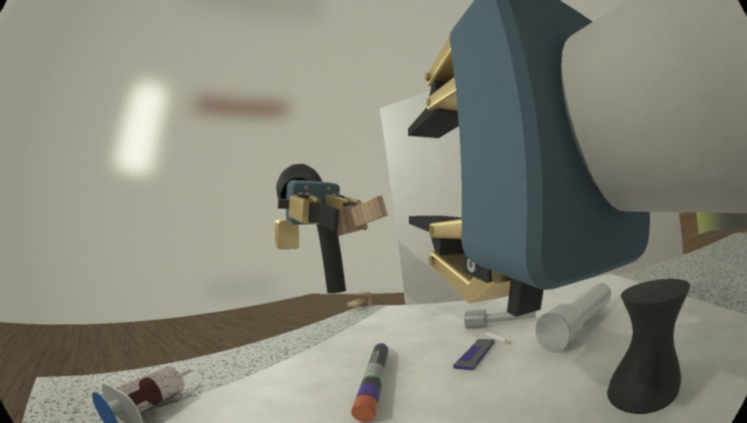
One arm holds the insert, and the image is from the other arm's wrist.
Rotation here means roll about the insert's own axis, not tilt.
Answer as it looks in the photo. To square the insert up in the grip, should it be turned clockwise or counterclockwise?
Clockwise
